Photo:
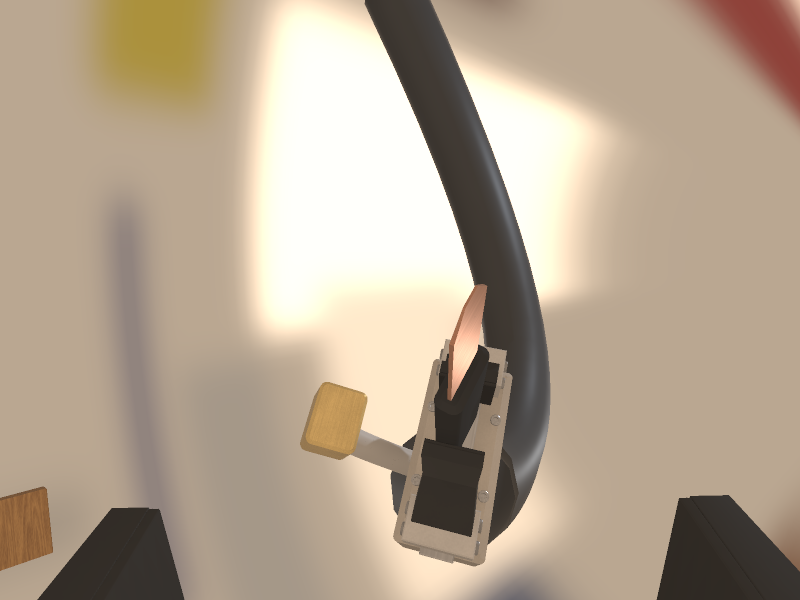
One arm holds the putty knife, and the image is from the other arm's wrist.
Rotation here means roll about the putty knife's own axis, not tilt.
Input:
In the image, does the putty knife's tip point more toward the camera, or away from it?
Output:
Toward
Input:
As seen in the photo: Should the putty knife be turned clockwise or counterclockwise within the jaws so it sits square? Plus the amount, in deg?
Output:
15° counterclockwise
